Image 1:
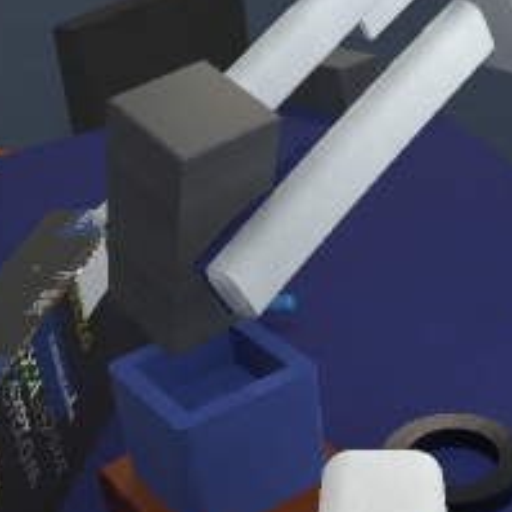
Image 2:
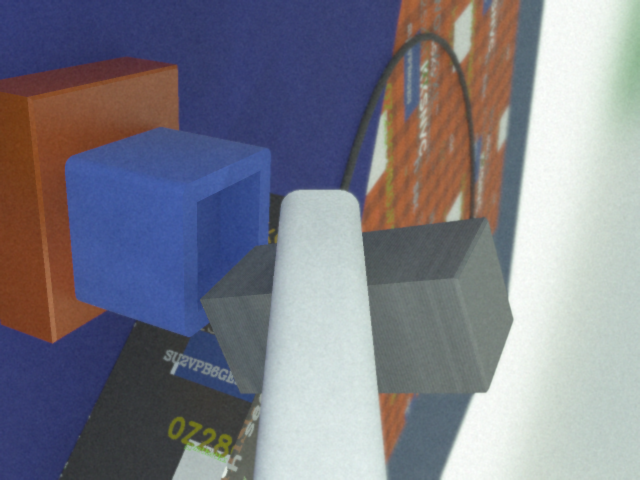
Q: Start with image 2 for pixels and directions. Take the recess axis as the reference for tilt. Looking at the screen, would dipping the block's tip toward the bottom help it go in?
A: No
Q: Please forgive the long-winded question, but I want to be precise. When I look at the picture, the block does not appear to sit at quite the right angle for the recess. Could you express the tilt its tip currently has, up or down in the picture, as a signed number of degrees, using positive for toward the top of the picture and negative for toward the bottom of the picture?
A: -17°
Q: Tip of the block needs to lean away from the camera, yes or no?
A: No
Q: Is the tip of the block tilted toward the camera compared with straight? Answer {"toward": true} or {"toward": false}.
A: {"toward": false}
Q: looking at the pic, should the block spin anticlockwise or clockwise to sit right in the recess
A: clockwise
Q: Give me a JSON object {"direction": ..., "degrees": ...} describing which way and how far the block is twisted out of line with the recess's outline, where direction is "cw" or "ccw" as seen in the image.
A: {"direction": "ccw", "degrees": 8}
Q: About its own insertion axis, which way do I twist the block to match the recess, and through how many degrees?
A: Clockwise, through 8 degrees.
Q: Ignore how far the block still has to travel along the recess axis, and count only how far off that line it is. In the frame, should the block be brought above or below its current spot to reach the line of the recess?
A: Above
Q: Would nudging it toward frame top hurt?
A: No
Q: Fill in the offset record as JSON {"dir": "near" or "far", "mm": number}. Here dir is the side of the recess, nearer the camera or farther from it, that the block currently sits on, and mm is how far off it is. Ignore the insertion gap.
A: {"dir": "far", "mm": 5.2}
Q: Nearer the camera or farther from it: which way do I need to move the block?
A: Nearer the camera.
